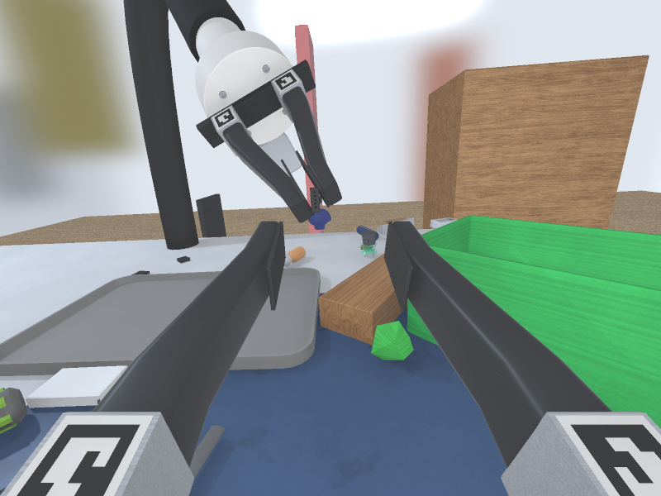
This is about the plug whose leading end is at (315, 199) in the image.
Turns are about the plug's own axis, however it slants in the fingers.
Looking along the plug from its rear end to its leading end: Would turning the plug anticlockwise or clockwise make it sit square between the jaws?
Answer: clockwise
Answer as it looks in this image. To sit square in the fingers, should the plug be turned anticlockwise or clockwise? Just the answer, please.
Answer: anticlockwise
